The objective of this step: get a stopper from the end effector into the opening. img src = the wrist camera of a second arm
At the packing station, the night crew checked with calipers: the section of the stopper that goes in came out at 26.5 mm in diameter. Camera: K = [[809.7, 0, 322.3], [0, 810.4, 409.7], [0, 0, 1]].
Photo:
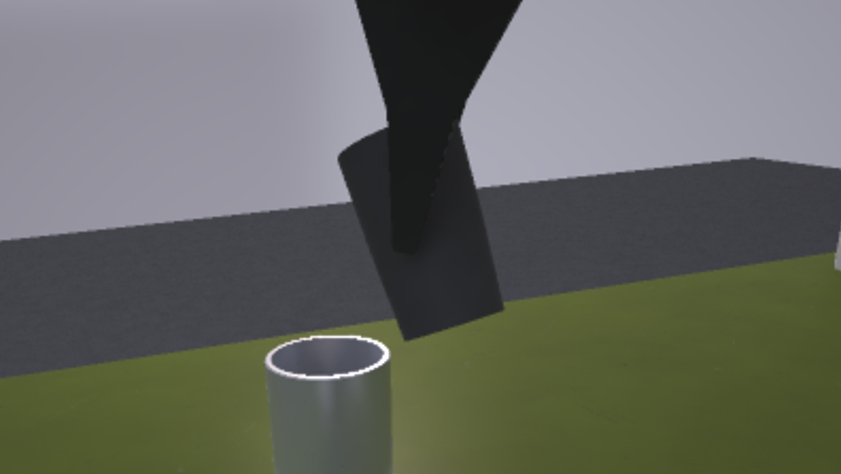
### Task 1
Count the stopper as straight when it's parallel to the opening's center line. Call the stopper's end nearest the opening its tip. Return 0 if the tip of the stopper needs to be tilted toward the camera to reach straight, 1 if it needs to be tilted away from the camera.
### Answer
1
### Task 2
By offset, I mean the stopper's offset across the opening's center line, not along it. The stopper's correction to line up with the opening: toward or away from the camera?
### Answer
Away
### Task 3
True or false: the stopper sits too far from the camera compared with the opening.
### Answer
False
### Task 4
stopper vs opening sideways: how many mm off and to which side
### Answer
29.6 mm, right
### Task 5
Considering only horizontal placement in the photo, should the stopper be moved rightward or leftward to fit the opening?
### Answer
It should be moved leftward.
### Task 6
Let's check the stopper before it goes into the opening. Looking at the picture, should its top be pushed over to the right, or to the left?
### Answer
Right
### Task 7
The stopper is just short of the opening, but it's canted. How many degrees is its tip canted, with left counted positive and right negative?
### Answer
-16°
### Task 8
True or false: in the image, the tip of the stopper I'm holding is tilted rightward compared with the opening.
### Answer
True
